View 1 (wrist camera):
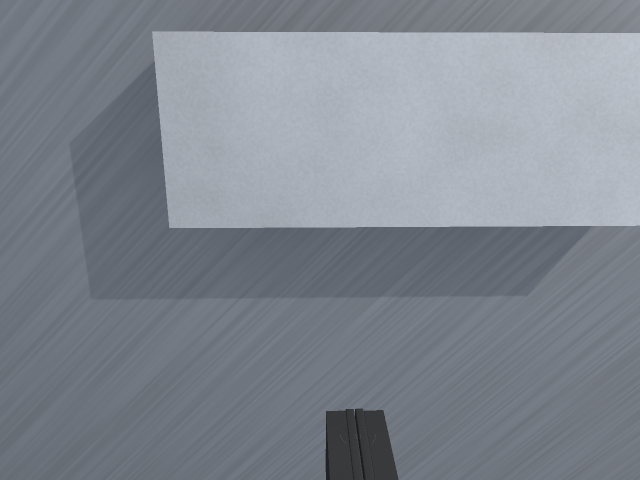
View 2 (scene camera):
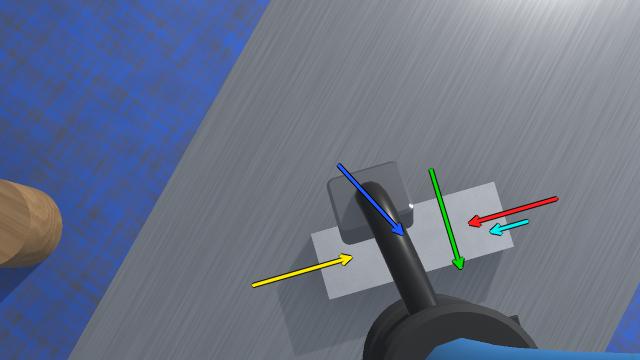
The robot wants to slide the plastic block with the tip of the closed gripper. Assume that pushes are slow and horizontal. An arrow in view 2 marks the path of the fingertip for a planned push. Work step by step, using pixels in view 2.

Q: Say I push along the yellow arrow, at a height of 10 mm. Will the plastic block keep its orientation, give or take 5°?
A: Center of mass: (410, 240)
Path: (253, 285) to (349, 257)
The line of the push goes through the center of mass.
That leaves almost no lever to turn it.
Answer: Yes.
